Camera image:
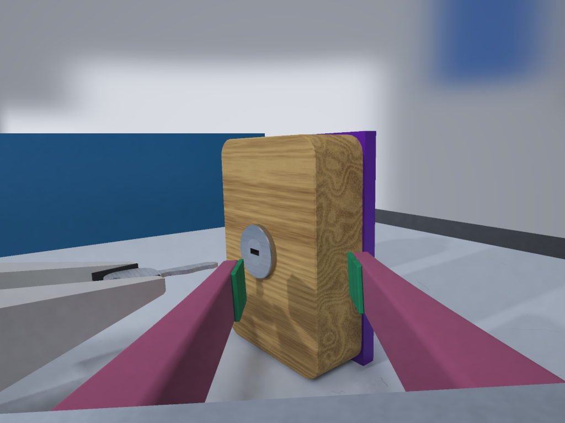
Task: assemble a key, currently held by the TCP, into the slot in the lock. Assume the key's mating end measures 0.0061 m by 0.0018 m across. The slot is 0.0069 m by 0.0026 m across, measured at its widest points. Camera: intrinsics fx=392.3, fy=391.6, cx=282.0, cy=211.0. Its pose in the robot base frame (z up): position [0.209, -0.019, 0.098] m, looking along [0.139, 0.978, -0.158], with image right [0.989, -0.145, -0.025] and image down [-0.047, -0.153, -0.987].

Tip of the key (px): (217, 264)
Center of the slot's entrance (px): (254, 251)
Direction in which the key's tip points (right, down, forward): [0.83, -0.10, 0.54]
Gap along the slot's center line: 17.9 mm
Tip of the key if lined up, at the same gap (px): (220, 259)
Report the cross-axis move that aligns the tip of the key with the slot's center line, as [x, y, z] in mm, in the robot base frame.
[1.6, -2.7, 2.8]
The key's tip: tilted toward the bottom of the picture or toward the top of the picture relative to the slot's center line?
Down
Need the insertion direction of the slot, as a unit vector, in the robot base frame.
[0.86, 0.51, 0.00]
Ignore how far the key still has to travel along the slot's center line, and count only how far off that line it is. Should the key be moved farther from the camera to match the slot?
No
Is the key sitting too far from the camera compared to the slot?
Yes
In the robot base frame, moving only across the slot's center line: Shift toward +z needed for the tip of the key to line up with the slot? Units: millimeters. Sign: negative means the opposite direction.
2.8
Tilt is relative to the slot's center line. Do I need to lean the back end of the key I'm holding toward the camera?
Yes.
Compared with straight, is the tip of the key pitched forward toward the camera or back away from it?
The tip is pitched forward toward the camera.
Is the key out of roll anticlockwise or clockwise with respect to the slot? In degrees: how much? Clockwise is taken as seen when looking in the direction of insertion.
Unclear from this view: somewhere between 7° clockwise and 26° anticlockwise. A closer look or another angle would help.
